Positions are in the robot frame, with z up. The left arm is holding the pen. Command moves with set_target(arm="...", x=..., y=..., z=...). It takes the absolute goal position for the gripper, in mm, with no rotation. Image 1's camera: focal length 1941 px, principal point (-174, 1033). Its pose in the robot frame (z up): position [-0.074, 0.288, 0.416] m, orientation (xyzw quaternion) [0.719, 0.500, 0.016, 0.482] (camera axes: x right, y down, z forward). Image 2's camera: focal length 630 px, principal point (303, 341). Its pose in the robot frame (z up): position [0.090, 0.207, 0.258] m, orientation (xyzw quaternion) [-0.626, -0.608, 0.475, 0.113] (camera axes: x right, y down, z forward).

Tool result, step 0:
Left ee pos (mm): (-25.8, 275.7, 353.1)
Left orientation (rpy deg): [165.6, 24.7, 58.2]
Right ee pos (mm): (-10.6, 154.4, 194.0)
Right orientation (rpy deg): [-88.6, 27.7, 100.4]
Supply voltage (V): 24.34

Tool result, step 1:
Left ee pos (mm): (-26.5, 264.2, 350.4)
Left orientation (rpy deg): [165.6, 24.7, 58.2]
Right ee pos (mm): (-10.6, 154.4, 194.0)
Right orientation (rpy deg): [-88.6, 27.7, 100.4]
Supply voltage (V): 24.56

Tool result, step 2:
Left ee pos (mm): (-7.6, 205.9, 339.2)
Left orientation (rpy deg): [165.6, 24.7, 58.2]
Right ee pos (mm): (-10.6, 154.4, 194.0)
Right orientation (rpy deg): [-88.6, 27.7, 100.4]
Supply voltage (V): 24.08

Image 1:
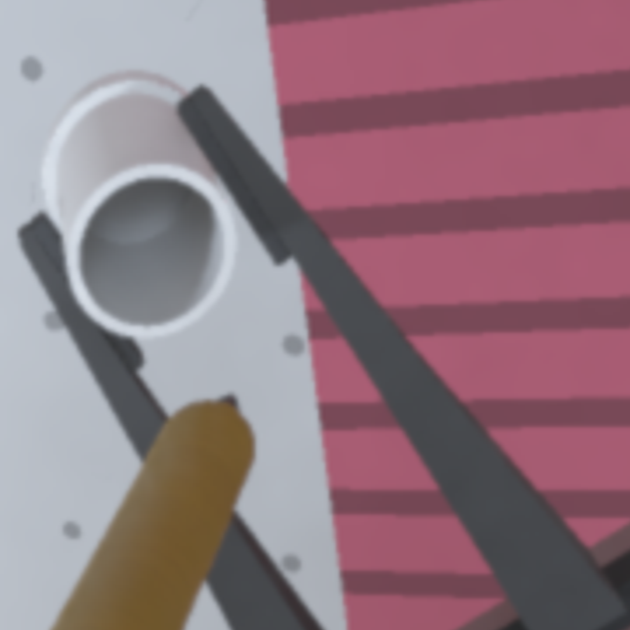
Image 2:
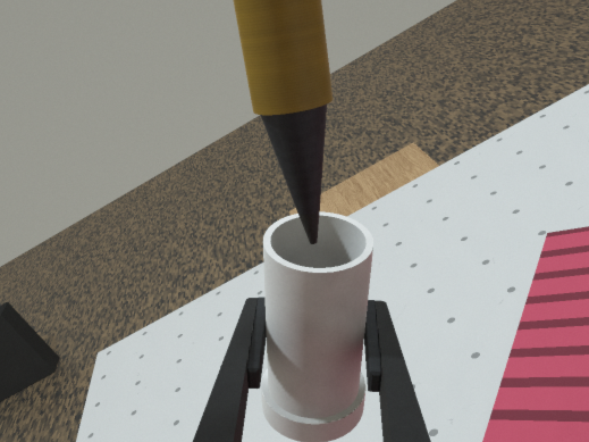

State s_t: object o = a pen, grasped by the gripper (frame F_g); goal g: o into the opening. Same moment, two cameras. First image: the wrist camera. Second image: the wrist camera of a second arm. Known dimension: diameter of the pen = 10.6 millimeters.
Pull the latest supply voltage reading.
24.08 V
